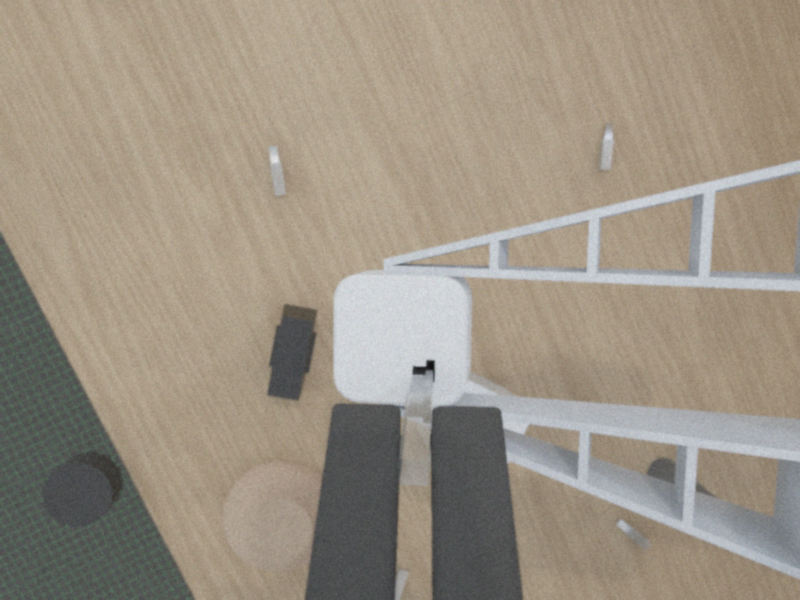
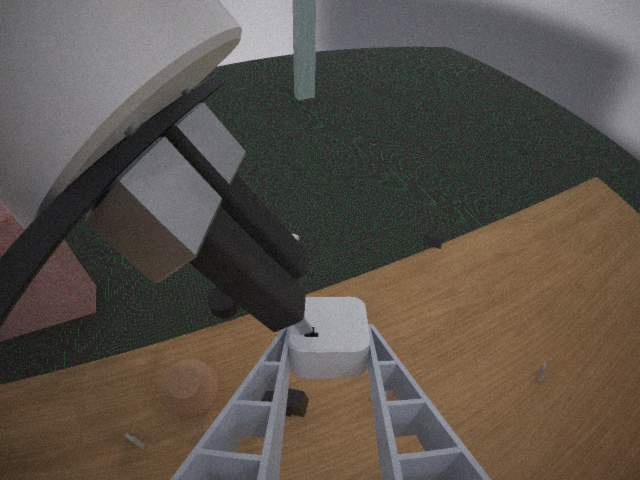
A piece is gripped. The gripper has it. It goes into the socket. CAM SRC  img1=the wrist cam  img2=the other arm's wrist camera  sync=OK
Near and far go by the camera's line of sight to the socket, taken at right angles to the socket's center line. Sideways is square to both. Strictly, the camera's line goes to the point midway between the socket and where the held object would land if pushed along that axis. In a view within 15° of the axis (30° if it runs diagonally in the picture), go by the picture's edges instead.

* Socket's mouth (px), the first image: (423, 370)

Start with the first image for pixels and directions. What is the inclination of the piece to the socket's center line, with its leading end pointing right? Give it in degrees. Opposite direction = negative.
-14.0

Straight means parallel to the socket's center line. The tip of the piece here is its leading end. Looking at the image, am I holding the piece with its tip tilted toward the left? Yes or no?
Yes
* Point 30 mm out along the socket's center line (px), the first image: (402, 406)

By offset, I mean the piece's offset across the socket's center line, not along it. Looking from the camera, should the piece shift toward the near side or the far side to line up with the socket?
Near side

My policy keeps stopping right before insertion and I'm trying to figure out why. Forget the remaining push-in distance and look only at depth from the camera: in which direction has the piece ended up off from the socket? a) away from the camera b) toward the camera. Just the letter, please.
a
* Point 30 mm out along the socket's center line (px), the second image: (308, 269)
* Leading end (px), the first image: (422, 378)
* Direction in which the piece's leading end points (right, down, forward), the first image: [0.10, -0.47, 0.88]

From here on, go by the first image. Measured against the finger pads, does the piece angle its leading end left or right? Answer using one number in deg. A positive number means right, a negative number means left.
3.1
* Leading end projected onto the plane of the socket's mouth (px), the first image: (423, 377)
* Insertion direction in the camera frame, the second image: [0.00, 0.88, 0.48]
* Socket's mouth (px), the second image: (311, 331)
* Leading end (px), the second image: (307, 329)
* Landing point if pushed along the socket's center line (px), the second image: (307, 331)
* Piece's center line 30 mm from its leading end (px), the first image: (414, 468)

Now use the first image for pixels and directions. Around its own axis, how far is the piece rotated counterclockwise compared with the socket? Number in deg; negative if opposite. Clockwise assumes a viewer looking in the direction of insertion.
-1.0

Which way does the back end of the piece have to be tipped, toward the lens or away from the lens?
Toward the lens

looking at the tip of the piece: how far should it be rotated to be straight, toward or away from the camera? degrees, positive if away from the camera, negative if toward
+16.9°
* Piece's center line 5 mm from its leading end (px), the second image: (301, 321)

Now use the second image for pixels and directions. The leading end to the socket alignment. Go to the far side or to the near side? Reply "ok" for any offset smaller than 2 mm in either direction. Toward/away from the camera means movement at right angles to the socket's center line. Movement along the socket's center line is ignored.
ok

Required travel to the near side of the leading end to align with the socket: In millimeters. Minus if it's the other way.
0.1

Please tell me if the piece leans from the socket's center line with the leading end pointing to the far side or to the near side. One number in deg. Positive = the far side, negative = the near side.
2.9
